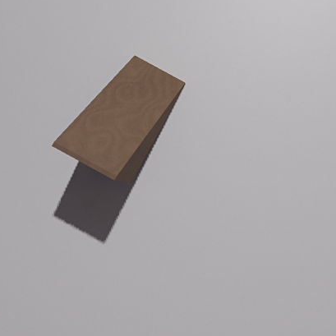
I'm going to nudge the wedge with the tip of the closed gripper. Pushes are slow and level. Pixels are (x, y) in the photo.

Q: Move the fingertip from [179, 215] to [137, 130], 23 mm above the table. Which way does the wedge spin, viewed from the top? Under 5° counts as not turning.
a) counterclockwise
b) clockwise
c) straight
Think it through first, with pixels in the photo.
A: In the photo, it goes mostly up.
The center of mass is at [120, 129].
The push's line passes right of the center of mass.
Pushing up, right of the center of mass, turns it counterclockwise.
Answer: a
